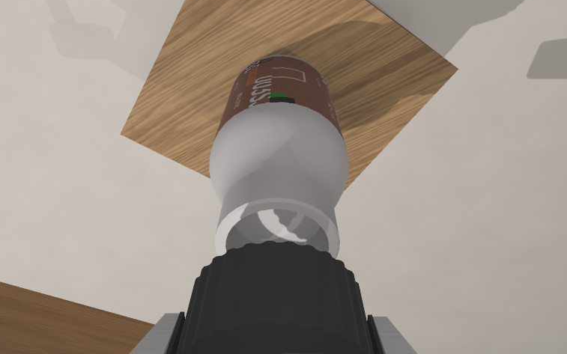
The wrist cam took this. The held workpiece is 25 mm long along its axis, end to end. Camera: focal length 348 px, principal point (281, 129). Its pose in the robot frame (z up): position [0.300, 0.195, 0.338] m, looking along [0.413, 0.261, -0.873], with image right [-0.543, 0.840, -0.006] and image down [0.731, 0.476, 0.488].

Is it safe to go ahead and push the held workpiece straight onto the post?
Yes. It's lined up and straight, so push it straight on.
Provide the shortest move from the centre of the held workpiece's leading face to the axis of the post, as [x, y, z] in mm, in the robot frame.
[0.1, -0.1, 0.0]
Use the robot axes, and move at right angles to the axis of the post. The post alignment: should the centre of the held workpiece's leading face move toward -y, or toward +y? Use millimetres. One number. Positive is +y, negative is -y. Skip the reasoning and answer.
-0.1
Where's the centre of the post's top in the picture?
(277, 248)
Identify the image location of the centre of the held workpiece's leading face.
(276, 300)
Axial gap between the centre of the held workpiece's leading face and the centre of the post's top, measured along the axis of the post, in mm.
22.3 mm
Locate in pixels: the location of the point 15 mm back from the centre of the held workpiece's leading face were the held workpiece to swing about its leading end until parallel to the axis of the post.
(275, 346)
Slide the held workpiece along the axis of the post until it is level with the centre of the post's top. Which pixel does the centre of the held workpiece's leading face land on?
(277, 248)
